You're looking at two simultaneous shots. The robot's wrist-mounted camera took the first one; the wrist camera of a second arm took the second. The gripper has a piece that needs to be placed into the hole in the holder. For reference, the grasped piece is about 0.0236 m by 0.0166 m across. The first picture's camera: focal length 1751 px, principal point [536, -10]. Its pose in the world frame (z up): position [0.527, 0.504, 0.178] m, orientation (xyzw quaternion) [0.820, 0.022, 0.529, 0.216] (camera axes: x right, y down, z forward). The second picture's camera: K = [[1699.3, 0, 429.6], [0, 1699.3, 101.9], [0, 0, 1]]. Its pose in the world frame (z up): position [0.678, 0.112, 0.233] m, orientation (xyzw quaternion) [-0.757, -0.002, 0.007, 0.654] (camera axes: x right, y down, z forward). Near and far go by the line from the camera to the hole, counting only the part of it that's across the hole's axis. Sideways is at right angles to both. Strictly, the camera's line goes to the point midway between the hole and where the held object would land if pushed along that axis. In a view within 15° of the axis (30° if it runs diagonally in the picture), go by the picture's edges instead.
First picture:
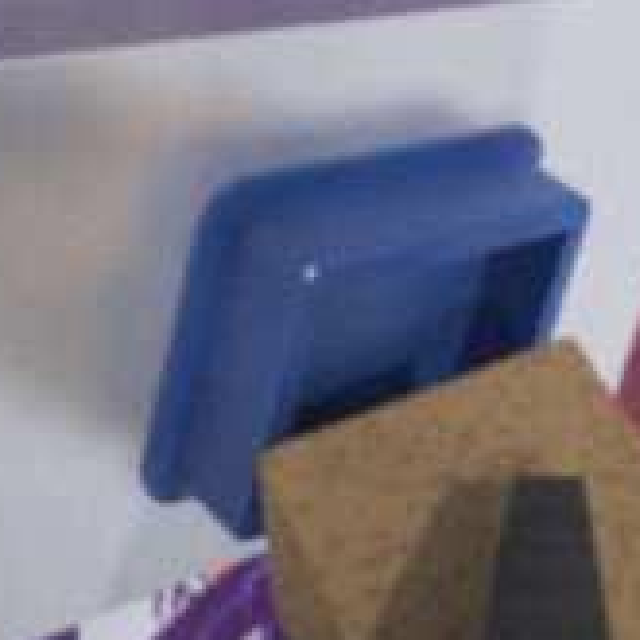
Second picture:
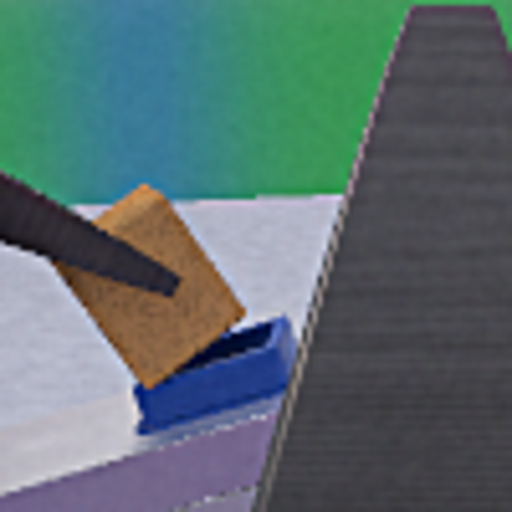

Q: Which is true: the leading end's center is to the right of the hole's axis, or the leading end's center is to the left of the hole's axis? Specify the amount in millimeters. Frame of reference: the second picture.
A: left, 4 mm
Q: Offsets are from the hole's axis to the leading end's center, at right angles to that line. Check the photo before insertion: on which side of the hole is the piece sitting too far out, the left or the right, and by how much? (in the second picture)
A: The left, 4 mm
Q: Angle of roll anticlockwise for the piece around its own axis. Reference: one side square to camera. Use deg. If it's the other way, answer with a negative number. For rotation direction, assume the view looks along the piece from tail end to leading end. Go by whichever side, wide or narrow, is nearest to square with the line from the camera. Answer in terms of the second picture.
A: 3.2
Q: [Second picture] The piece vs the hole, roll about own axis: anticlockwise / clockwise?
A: anticlockwise
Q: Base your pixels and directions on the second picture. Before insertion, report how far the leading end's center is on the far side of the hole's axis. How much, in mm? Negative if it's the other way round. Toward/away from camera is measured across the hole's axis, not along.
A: -4
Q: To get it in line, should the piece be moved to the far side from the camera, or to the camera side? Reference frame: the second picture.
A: To the far side from the camera, 4 mm.
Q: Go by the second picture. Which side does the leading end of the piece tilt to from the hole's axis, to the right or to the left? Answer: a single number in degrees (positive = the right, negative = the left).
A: 15.8
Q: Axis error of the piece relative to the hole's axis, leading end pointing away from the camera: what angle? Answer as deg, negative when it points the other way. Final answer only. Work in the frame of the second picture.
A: 5.3
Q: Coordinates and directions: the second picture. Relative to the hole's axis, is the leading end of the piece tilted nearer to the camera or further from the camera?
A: further
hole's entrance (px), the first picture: [425, 364]
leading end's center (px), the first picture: [416, 460]
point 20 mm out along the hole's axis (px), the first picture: [623, 528]
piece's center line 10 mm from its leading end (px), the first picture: [477, 569]
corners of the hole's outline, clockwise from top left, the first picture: [324, 294], [570, 229], [510, 422], [266, 514]
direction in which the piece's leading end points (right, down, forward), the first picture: [-0.46, -0.55, 0.70]
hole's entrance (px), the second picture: [211, 350]
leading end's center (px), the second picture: [190, 344]
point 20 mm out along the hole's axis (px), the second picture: [179, 256]
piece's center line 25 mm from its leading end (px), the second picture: [116, 243]
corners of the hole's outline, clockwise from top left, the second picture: [159, 355], [276, 320], [266, 345], [143, 382]
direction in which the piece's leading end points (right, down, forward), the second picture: [0.52, 0.81, 0.26]
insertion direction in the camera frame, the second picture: [0.30, 0.94, 0.13]
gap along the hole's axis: 4 mm
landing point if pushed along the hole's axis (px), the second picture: [196, 362]
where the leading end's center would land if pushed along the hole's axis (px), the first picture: [384, 431]
